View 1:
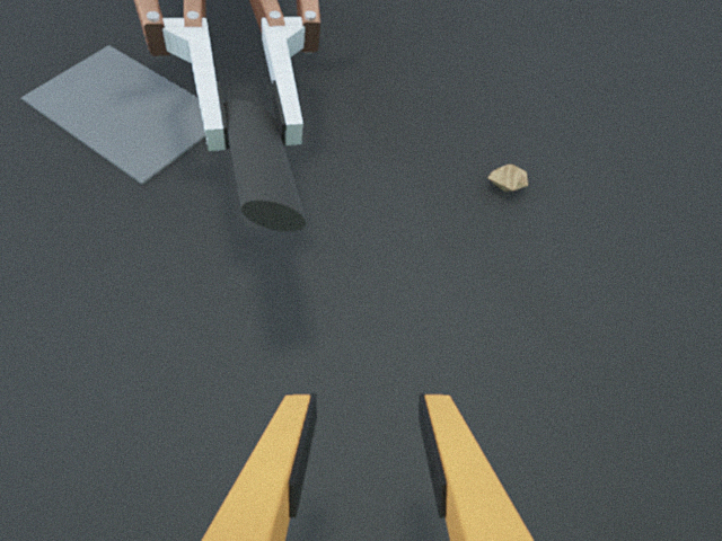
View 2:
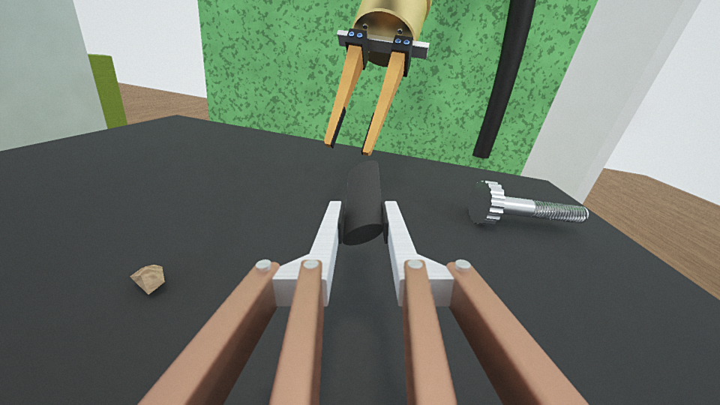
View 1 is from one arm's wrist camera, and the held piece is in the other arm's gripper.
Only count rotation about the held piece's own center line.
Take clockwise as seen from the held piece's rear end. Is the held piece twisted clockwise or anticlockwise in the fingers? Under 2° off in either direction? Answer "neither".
anticlockwise
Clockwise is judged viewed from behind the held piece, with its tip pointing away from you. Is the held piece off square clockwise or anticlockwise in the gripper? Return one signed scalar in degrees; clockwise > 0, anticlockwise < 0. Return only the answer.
-30
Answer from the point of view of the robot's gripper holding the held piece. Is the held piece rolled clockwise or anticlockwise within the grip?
anticlockwise
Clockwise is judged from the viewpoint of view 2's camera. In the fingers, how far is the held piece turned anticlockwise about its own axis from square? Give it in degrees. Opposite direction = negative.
30
